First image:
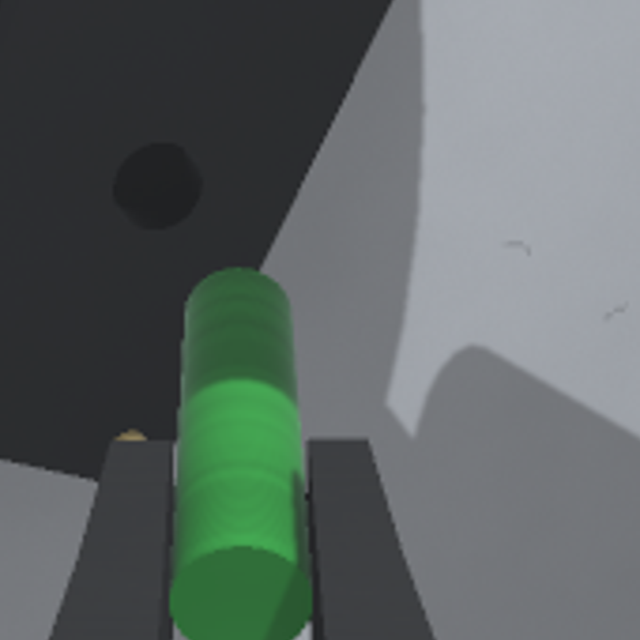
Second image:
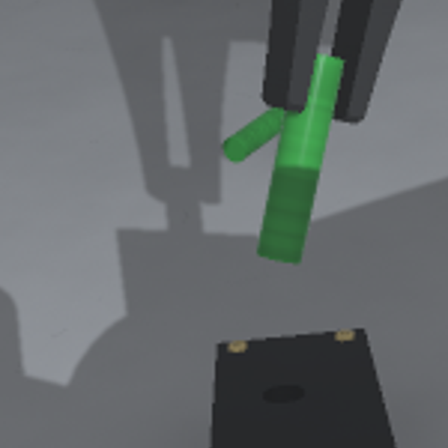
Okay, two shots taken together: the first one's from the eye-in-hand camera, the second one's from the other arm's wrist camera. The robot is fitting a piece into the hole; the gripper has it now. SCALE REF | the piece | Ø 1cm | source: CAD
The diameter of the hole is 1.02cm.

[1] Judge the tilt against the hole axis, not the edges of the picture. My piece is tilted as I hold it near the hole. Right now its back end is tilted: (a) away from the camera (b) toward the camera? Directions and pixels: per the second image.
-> a

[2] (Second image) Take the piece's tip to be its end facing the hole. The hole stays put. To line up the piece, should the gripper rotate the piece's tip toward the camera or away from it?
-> Rotate the tip 9° away from the camera.

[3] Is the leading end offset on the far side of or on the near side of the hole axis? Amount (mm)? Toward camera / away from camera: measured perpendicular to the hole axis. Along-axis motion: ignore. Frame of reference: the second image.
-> far side, 0.7 mm

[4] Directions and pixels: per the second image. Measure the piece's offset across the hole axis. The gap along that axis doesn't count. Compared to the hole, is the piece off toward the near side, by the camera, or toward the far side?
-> Toward the far side, 0.7 mm.

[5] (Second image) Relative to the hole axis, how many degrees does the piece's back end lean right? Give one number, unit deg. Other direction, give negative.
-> 17
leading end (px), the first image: x=238, y=316
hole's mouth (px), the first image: x=158, y=187
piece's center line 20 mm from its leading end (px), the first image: x=239, y=433
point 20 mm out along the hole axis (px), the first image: x=217, y=264
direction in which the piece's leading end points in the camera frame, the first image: [-0.02, -0.57, 0.82]
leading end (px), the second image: x=278, y=258
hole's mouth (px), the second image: x=283, y=394
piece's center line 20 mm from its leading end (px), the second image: x=298, y=163
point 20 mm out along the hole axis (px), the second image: x=275, y=310
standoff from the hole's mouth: 31.3 mm
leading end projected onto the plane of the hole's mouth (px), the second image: x=291, y=392
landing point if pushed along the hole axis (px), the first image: x=142, y=188

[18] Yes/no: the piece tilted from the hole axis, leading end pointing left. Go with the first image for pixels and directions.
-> no

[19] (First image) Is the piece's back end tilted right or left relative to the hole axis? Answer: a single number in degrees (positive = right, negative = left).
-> -19
